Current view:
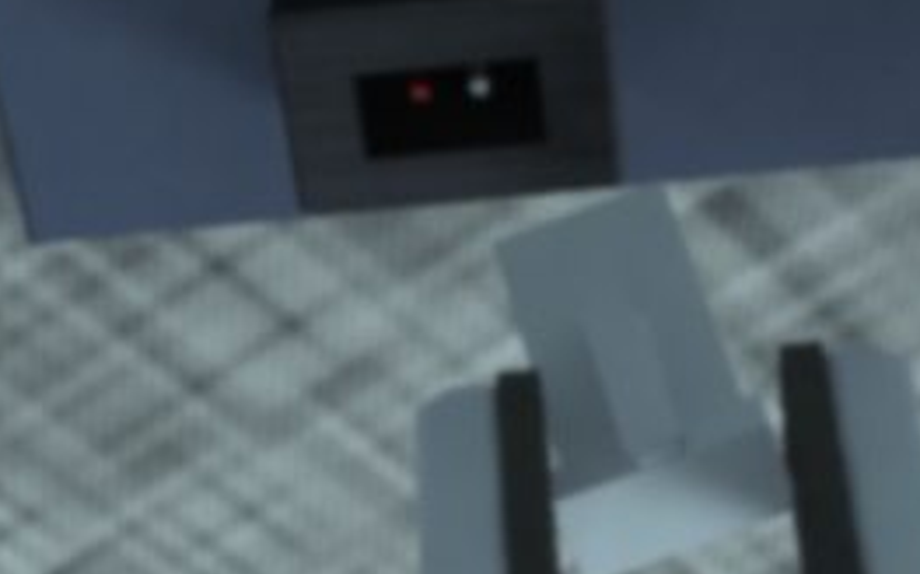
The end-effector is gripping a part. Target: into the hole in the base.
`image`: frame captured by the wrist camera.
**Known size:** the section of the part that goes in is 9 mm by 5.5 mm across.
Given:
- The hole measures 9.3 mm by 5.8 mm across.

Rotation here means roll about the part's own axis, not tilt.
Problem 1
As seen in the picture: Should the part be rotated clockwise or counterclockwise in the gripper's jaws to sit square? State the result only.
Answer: clockwise
